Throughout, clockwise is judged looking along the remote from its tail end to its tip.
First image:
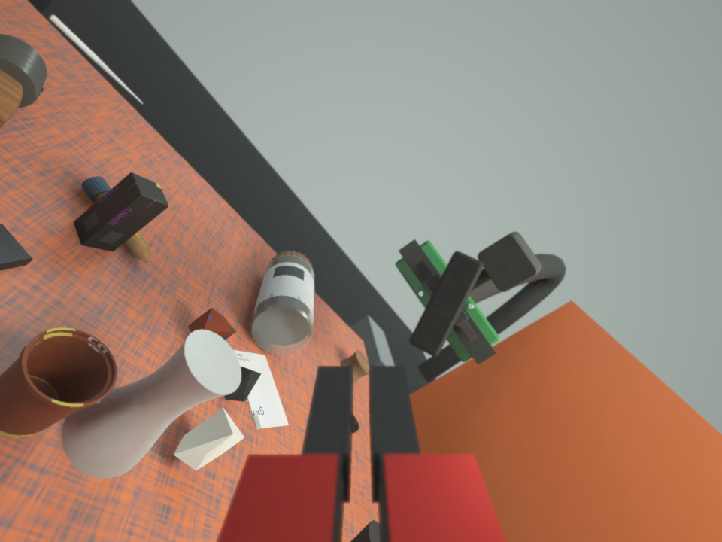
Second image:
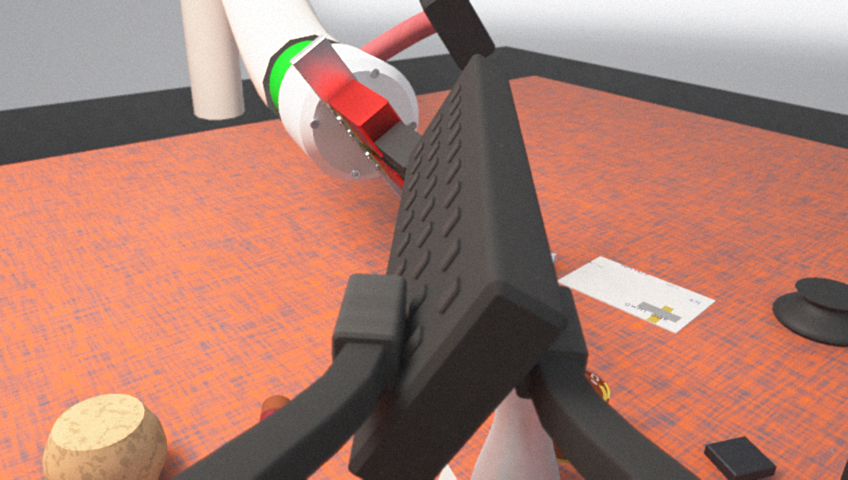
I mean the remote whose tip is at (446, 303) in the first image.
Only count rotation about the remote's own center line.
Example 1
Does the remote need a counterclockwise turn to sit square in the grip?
Yes
